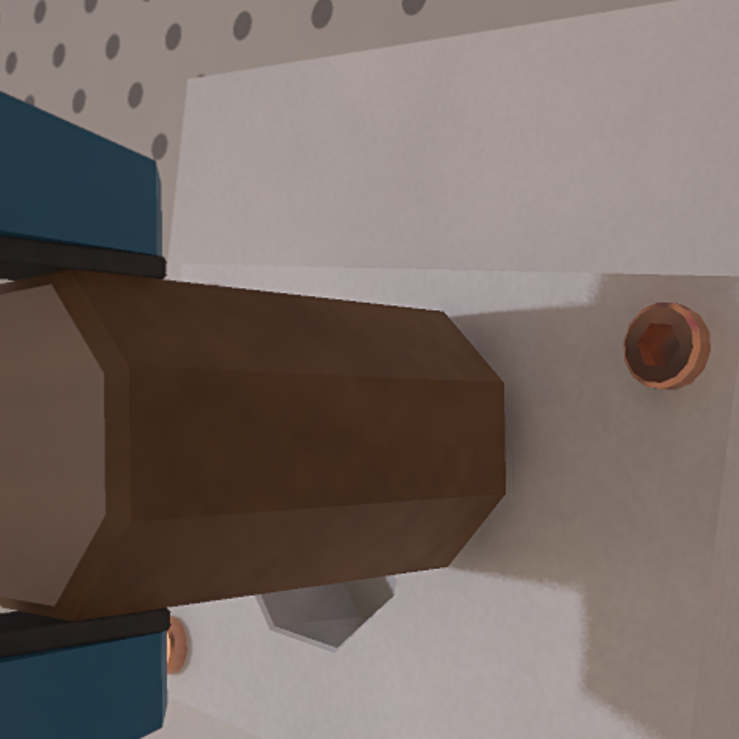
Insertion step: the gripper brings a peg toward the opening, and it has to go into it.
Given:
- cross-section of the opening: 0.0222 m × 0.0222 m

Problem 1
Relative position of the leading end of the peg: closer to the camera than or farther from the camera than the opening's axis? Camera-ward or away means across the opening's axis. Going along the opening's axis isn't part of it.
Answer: closer
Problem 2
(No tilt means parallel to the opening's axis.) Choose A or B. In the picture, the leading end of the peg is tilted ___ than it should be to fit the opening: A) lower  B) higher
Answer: B
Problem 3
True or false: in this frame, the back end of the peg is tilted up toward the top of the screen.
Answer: False
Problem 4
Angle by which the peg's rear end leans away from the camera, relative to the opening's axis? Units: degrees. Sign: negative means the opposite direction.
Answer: +1
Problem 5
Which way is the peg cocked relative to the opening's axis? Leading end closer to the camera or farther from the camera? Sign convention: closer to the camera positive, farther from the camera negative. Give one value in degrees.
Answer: +1
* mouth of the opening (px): (314, 525)
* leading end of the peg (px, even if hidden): (414, 439)
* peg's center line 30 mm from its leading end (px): (119, 443)
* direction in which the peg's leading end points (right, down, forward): [0.68, 0.00, 0.74]
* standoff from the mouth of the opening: 1.8 mm
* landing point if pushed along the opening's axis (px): (427, 440)
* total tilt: 3°
